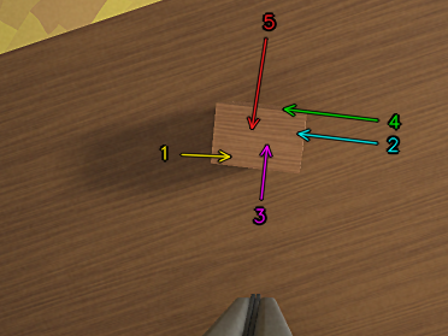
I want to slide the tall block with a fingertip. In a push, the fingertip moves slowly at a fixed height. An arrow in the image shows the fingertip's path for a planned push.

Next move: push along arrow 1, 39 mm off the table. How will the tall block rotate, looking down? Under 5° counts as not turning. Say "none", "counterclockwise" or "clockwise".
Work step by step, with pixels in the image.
The push goes from (181, 154) to (229, 156).
In the image, it goes mostly right.
The center of mass is at (264, 133).
The push's line passes below the center of mass.
Pushing right, below the center of mass, turns it counterclockwise.
Answer: counterclockwise
